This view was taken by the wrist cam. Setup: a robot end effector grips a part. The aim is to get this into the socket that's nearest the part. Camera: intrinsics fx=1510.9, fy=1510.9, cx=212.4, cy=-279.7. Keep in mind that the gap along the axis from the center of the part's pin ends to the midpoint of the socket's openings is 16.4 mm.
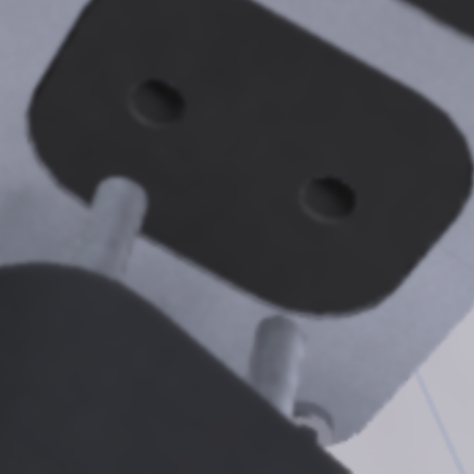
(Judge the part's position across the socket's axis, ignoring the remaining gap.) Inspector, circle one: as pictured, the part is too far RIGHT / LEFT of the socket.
Left
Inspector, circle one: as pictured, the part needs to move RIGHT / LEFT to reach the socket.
Right
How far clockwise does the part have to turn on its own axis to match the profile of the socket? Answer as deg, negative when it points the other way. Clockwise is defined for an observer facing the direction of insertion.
-17
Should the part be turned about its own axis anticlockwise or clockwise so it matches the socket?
anticlockwise
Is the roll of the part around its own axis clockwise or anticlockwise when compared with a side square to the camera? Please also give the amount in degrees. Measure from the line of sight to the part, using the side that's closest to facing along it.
clockwise, 32 degrees
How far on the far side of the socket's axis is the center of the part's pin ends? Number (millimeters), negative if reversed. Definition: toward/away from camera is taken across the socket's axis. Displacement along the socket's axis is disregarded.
-1.8
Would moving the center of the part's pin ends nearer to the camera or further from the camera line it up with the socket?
further
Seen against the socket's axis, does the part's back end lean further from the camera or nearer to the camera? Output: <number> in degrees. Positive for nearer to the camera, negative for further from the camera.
-1
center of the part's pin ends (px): (203, 262)
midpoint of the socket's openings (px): (243, 152)
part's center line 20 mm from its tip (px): (148, 465)
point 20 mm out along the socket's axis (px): (196, 311)
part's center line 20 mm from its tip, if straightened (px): (145, 460)
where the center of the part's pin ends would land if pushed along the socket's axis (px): (240, 136)
